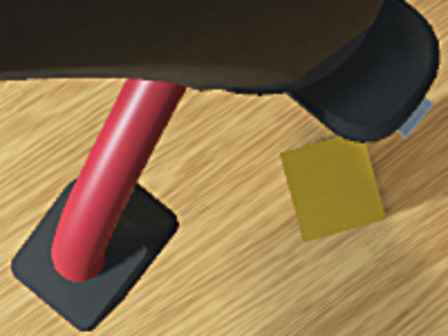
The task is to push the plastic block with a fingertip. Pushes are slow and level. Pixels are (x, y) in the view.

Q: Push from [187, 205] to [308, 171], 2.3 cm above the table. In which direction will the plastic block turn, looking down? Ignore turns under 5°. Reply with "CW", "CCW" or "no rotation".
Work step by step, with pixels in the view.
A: In the view, it goes mostly right.
The center of mass is at [333, 186].
The push's line passes above the center of mass.
Pushing right, above the center of mass, turns it clockwise.
Answer: CW
